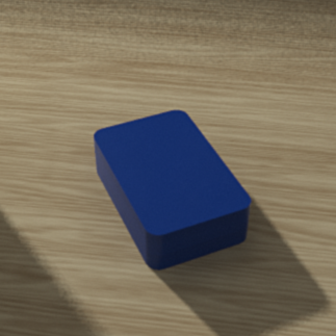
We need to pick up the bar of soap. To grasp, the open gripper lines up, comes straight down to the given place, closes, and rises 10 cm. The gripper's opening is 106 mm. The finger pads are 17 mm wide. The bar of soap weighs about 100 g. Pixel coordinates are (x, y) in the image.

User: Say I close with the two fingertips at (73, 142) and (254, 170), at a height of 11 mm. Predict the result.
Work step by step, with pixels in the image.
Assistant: Way in: clear.
The fingers overlap it by 15 mm from their tips.
Width at the pads: 69 mm
Once gripped, the pads press on it about 15° from head-on.
Weight: about 100 g
Center of mass: (168, 183), 26 mm horizontally from the middle of where it's gripped
The pads can hold that.
Answer: It's held firmly, and lifts cleanly.
